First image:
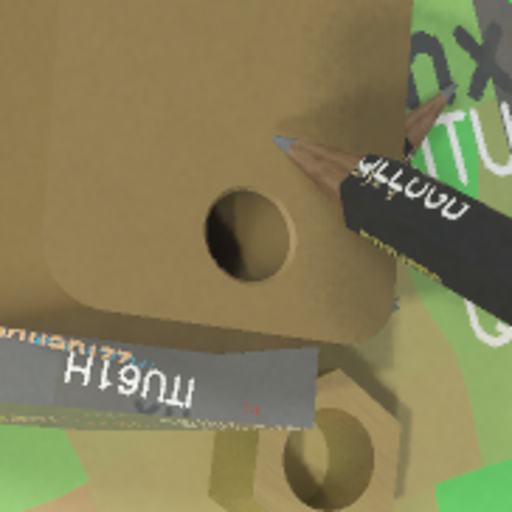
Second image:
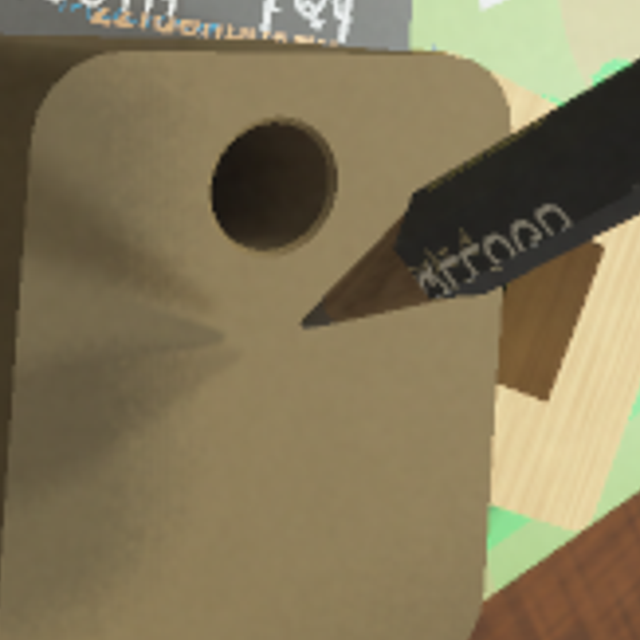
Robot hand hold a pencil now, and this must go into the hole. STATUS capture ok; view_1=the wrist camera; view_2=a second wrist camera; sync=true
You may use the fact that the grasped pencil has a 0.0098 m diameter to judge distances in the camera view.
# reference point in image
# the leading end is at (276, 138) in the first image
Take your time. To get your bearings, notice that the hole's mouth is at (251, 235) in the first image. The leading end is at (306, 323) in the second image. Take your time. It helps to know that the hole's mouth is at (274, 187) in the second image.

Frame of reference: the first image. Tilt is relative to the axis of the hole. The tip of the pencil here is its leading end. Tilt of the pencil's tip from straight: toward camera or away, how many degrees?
Away, 8°

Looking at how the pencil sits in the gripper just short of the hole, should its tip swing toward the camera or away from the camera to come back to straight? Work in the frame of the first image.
Its tip should swing 8° toward the camera.

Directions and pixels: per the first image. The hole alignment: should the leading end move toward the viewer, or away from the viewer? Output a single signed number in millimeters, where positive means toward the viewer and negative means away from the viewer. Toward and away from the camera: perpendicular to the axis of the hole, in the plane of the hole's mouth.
3.6

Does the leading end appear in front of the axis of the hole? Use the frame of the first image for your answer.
No
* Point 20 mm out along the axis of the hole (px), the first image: (344, 219)
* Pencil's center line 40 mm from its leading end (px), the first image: (466, 245)
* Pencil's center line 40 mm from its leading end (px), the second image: (576, 173)
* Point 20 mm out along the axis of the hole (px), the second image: (404, 210)
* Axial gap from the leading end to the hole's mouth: 5.4 mm
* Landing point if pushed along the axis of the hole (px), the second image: (273, 314)
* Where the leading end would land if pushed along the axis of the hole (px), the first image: (252, 144)
